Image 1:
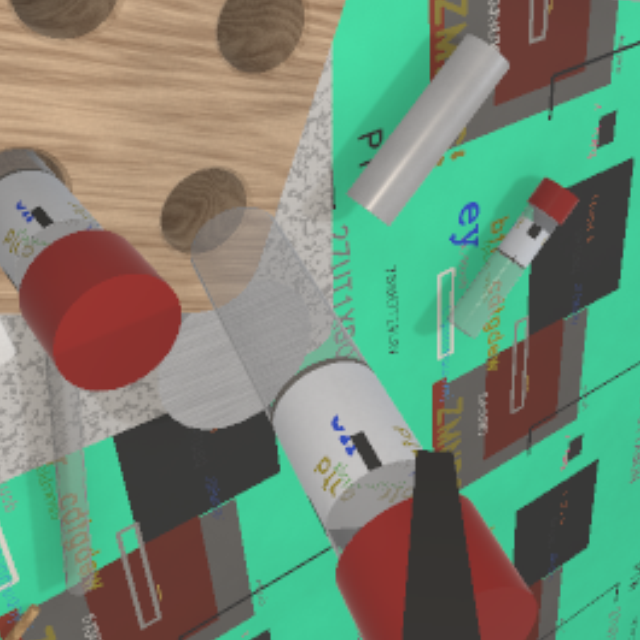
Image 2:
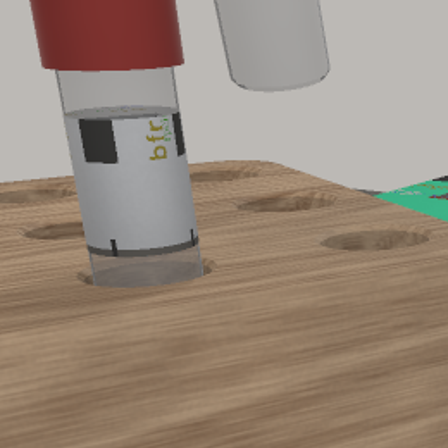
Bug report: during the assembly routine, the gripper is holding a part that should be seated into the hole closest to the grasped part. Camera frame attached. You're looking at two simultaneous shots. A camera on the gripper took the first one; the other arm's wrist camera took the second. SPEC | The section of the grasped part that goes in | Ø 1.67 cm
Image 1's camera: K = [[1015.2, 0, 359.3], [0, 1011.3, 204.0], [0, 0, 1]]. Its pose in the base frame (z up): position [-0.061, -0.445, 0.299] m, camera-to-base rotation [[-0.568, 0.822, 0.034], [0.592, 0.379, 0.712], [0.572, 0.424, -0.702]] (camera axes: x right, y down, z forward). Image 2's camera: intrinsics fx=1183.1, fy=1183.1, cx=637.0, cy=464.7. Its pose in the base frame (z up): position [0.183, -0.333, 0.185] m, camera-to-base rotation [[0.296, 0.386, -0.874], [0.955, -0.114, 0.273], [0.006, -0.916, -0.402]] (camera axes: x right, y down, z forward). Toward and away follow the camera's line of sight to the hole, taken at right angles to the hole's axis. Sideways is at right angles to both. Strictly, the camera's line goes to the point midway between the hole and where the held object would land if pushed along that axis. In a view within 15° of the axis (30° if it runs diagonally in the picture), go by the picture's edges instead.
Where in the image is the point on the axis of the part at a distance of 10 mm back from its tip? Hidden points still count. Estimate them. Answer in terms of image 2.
[270, 17]

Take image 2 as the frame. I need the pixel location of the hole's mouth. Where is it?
[374, 236]

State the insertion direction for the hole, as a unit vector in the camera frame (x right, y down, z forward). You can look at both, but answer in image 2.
[-0.01, 0.92, 0.40]

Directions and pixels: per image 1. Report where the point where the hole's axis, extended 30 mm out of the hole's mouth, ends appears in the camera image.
[282, 283]

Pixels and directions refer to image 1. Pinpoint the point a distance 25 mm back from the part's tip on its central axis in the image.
[285, 332]

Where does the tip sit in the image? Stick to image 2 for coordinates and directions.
[281, 77]

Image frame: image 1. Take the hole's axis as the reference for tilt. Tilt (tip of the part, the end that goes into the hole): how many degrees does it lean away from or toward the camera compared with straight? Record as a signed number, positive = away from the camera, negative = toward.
2.4°

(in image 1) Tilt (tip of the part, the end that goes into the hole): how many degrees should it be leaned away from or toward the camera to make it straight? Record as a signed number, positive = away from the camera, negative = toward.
-2.4°

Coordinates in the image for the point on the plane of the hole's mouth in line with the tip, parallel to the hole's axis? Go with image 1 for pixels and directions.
[166, 179]

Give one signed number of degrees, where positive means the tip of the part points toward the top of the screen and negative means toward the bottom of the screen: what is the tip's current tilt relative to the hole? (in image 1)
11.3

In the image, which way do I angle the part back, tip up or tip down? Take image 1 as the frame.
Tip down

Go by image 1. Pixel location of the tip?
[234, 243]

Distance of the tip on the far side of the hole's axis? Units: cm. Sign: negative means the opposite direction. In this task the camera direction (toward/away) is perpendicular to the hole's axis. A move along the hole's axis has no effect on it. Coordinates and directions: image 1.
-1.3

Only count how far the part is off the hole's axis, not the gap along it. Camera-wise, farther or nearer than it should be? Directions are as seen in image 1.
Nearer

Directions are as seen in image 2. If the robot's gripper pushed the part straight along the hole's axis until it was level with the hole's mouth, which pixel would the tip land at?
[299, 238]

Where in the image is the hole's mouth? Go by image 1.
[206, 213]

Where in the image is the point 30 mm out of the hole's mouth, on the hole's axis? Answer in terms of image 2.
[360, 62]

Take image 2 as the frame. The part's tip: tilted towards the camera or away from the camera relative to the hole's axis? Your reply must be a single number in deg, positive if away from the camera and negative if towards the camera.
10.8

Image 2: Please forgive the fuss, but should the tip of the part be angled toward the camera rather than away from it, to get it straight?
Yes
